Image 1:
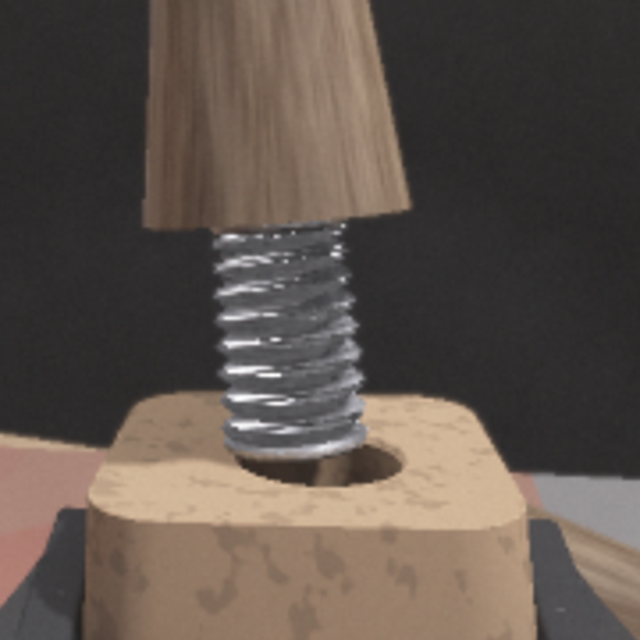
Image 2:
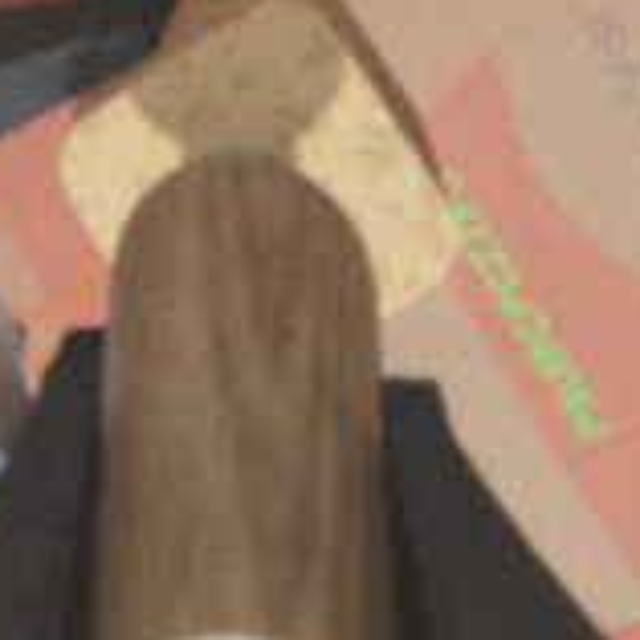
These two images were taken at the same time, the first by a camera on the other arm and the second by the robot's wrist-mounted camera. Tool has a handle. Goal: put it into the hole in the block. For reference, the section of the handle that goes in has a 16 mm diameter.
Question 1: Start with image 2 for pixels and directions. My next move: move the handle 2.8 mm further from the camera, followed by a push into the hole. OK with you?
Not yet. Swing the handle's back end 4.8° further from the camera, pivoting on its tip. Then make that move, and slide it straight in.
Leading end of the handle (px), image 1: (296, 443)
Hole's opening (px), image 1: (320, 456)
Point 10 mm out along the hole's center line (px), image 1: (316, 349)
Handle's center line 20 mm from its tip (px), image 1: (279, 239)
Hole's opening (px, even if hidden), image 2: (244, 225)
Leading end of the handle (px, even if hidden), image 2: (242, 206)
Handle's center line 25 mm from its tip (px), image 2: (242, 310)
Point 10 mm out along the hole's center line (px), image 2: (245, 271)
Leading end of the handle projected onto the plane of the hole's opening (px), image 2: (242, 203)
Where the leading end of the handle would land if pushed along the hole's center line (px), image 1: (296, 451)
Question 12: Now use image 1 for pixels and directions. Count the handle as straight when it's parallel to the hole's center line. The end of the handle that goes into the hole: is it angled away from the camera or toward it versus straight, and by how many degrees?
Toward the camera, 2.6°
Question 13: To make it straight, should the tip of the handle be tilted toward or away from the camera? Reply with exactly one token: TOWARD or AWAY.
AWAY
